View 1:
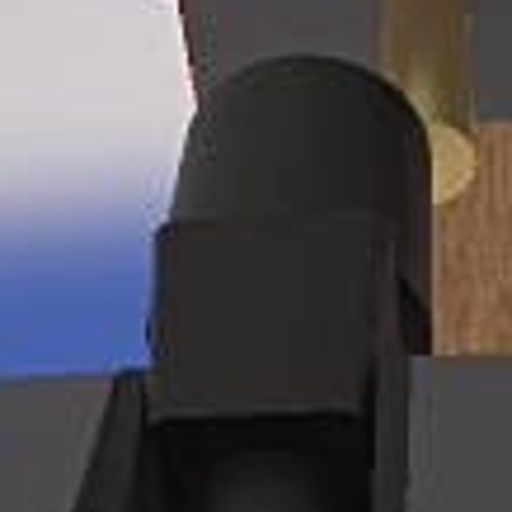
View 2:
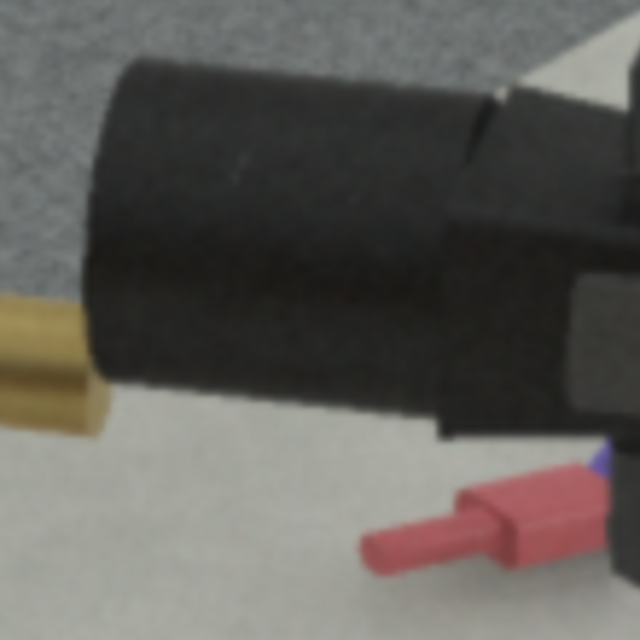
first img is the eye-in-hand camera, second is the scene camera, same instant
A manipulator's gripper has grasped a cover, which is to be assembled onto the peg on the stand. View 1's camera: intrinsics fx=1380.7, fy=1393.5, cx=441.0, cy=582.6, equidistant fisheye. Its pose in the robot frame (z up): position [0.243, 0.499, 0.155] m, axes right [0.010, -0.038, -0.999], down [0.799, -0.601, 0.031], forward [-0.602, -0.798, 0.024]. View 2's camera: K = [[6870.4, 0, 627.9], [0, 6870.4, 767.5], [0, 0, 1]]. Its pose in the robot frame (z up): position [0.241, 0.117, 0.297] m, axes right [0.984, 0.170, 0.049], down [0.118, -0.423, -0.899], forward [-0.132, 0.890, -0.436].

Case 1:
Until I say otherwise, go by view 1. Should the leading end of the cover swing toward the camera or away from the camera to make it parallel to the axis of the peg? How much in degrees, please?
0 degrees
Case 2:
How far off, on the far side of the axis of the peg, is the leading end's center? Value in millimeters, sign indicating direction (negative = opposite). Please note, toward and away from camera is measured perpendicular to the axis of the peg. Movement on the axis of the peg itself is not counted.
0
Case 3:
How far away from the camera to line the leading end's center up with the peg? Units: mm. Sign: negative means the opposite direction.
0
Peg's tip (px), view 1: (425, 164)
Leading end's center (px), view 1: (307, 157)
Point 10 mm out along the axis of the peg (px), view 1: (425, 254)
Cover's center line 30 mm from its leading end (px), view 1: (276, 485)
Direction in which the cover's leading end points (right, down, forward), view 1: [-0.01, -0.80, 0.60]
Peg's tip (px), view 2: (102, 372)
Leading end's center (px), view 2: (120, 220)
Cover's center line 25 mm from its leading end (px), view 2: (591, 271)
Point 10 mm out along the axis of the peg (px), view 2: (288, 393)
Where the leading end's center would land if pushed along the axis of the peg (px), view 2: (110, 218)
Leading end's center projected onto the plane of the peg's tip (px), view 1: (308, 153)
